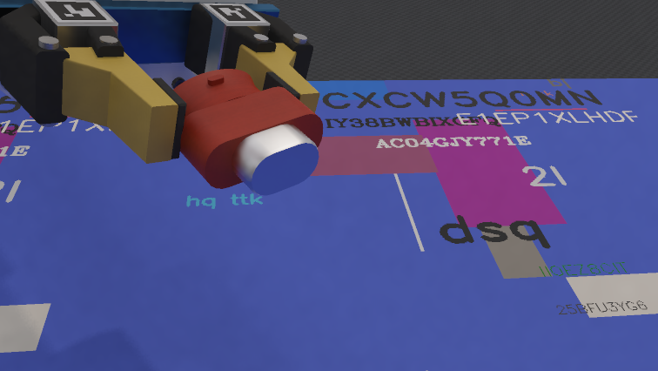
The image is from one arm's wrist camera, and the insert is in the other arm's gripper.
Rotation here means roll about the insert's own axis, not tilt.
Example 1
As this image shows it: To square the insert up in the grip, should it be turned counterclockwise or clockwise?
Clockwise
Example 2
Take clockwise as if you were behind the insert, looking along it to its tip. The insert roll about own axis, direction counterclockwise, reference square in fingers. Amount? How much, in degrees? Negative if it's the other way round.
-13
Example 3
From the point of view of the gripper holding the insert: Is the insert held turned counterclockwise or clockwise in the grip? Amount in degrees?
Clockwise, 13 deg
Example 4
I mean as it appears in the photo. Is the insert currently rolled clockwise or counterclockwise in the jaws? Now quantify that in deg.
Counterclockwise, 13 deg
